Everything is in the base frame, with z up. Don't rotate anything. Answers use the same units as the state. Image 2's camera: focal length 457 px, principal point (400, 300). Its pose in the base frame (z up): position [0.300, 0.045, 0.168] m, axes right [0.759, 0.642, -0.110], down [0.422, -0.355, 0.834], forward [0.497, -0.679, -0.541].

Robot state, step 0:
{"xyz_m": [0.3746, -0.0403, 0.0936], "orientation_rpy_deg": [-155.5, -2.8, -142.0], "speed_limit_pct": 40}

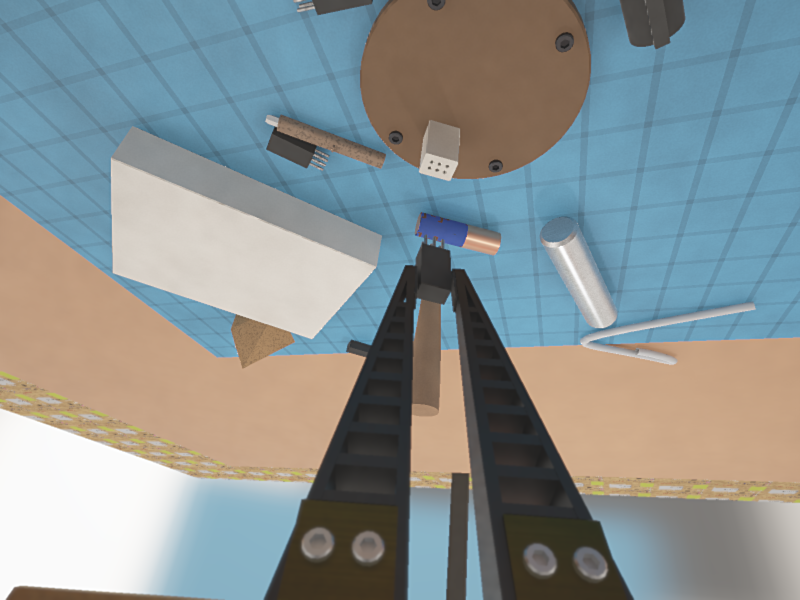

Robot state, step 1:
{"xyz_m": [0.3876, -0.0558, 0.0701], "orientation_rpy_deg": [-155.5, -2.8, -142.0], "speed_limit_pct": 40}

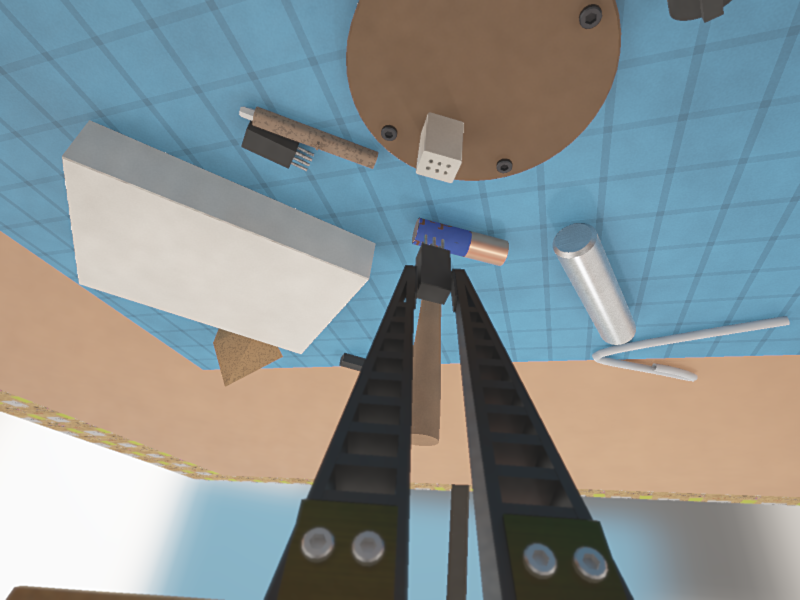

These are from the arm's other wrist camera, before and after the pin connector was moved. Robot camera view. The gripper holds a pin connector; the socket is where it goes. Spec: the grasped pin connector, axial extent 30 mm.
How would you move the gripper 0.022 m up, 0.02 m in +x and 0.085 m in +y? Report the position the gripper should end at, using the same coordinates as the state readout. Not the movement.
[0.4076, 0.0292, 0.0921]
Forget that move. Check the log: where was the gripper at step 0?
[0.3746, -0.0403, 0.0936]
